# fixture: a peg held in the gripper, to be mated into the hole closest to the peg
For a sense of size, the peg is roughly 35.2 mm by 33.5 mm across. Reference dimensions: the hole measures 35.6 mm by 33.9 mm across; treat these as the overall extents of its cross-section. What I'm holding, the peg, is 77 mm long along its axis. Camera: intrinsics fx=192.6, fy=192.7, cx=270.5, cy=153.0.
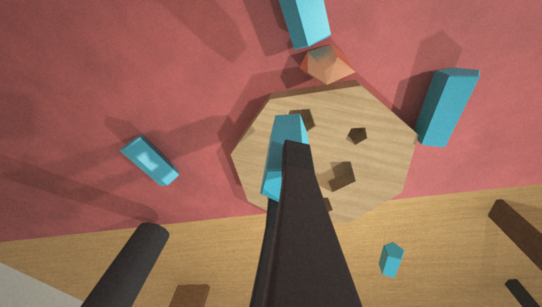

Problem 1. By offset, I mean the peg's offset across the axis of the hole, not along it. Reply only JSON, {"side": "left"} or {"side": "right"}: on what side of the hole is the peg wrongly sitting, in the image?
{"side": "left"}

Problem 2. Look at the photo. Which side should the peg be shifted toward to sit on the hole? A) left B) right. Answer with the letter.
B

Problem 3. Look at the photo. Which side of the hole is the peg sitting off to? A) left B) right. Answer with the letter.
A

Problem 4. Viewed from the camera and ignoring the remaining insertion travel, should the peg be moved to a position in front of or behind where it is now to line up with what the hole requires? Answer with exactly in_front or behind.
behind

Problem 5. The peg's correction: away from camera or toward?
Away from the camera.

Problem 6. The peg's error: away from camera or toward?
Toward the camera.
